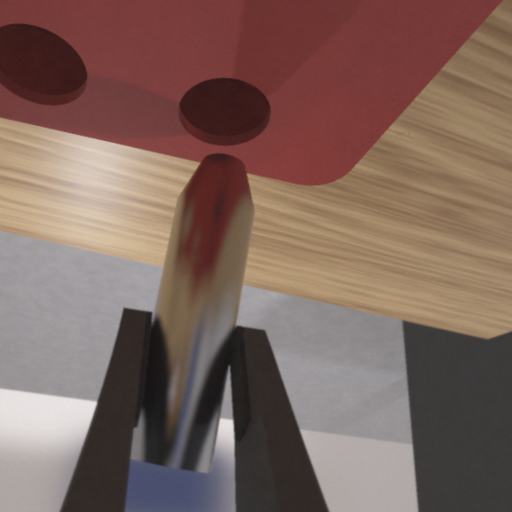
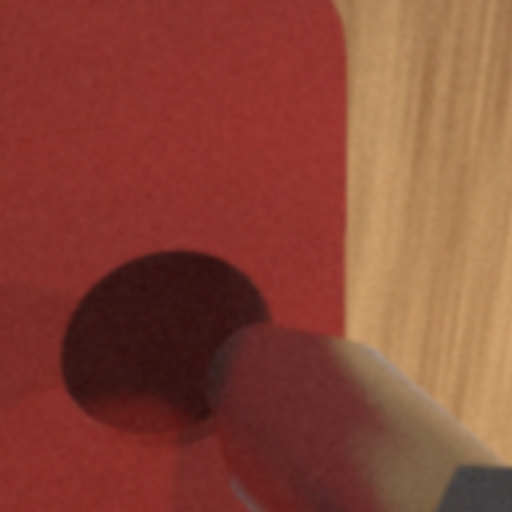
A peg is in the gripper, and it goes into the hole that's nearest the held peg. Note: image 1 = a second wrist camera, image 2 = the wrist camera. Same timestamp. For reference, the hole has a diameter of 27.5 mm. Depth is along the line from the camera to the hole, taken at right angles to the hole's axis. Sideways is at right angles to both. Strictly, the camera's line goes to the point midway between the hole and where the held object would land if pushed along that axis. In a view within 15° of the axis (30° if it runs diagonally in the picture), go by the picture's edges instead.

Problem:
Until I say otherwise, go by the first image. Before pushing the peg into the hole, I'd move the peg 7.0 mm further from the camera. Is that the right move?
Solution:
Not yet. That move goes the wrong way. Tilt the peg's back end 7° to the right and 8° nearer to the camera, pivoting on its tip. Shift the peg 7.0 mm nearer to the camera. Then guide it straight in.
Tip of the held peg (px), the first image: [223, 165]
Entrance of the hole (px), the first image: [224, 114]
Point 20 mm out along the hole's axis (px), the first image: [221, 170]
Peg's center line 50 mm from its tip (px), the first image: [193, 325]
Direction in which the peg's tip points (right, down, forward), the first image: [0.18, -0.96, 0.22]
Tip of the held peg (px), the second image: [255, 372]
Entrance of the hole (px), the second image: [171, 353]
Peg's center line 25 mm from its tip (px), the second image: [367, 480]
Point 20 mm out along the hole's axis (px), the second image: [223, 428]
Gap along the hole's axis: 12.9 mm
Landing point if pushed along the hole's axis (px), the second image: [220, 326]
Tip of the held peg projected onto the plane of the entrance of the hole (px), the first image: [225, 131]
